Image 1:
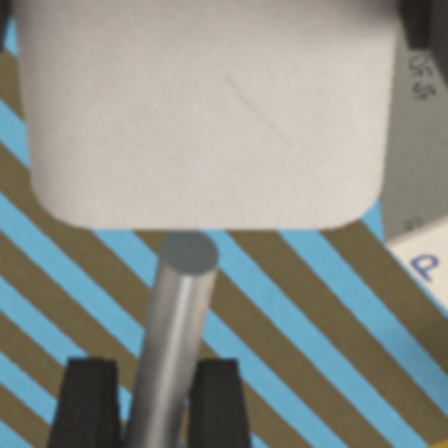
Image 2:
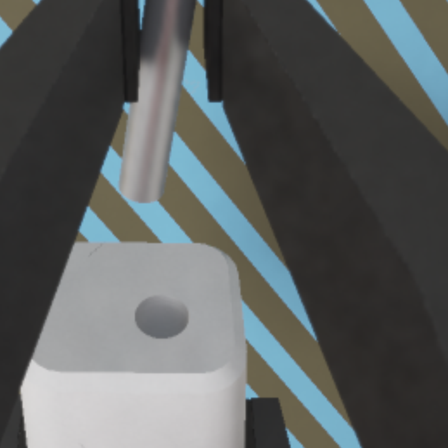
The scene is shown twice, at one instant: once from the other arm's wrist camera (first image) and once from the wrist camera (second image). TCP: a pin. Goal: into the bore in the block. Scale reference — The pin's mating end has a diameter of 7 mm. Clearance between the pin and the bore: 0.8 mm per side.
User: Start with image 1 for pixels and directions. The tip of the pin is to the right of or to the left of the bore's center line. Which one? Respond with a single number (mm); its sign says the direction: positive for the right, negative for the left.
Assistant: 3

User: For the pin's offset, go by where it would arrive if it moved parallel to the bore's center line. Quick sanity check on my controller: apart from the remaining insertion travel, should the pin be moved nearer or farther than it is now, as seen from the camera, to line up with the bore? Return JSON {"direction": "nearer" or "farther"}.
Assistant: {"direction": "nearer"}

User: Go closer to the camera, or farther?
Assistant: Closer.
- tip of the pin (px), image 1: (189, 251)
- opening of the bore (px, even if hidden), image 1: (160, 147)
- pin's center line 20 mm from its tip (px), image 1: (166, 360)
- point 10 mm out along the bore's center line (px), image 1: (163, 214)
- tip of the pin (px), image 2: (141, 187)
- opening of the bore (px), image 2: (161, 316)
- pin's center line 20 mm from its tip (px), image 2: (158, 75)
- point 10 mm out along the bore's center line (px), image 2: (160, 266)
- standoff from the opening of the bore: 21 mm
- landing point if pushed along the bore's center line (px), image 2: (145, 294)
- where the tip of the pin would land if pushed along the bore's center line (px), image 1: (187, 117)
